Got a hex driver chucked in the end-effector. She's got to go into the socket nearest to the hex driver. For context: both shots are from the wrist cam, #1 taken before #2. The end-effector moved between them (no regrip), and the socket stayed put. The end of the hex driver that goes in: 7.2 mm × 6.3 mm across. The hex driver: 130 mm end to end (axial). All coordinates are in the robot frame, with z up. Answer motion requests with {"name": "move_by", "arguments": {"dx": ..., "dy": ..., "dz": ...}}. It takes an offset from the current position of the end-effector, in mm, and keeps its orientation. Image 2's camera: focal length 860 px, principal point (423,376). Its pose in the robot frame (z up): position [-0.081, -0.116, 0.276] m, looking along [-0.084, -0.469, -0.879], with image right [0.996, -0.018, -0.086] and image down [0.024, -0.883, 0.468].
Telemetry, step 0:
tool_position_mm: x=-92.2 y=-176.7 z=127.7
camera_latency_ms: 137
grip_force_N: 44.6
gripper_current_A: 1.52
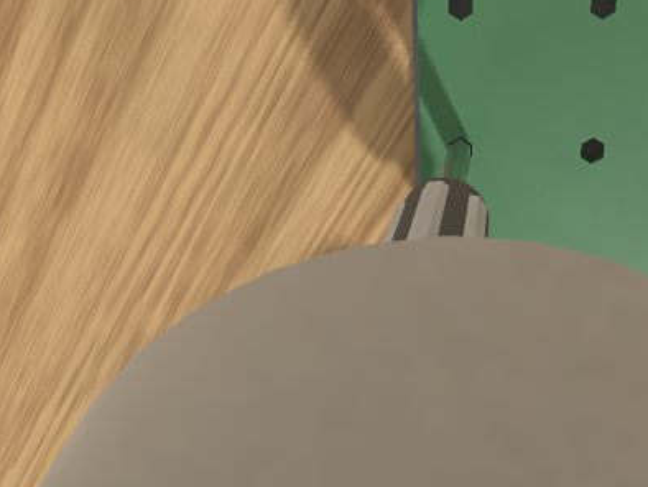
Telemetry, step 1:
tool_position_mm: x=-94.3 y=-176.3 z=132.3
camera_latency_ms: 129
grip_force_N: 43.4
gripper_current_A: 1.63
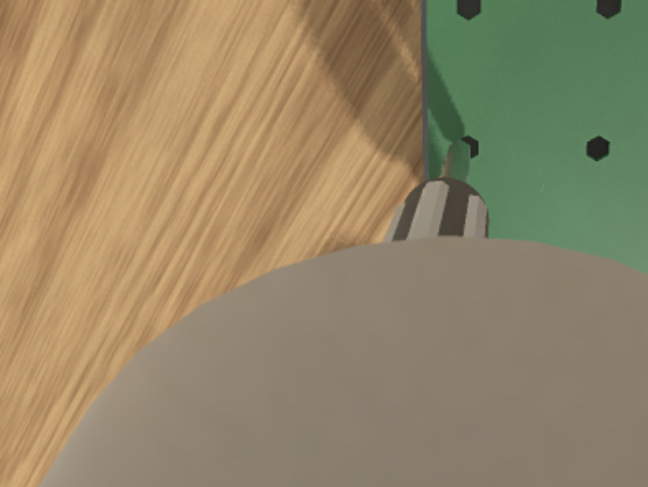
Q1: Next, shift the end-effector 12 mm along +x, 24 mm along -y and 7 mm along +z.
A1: {"name": "move_by", "arguments": {"dx": 12.0, "dy": -24.0, "dz": 7.0}}

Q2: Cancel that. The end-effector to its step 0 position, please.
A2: {"name": "move_by", "arguments": {"dx": 2.1, "dy": -0.4, "dz": -4.6}}
